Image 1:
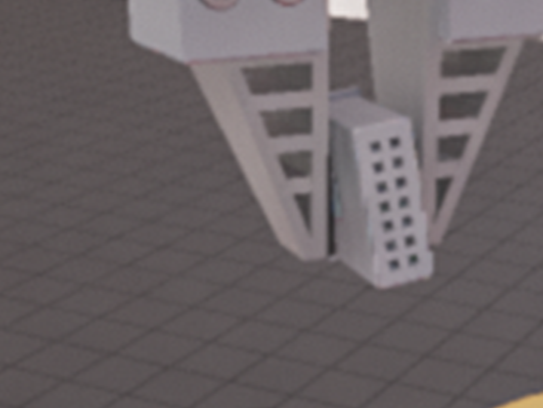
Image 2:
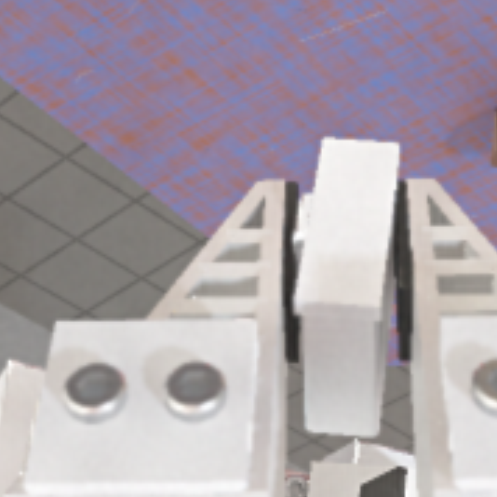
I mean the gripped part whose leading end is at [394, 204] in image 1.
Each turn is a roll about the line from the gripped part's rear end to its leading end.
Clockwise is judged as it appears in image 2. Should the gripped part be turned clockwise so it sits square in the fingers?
No
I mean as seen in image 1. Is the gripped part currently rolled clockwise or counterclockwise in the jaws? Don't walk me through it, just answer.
Counterclockwise
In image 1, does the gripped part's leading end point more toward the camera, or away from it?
Toward
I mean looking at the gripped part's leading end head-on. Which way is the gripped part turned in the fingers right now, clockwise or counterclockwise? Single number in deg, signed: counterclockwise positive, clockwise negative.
+7
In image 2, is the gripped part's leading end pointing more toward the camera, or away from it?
Away
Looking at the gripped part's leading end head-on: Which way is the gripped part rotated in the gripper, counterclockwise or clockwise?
Counterclockwise
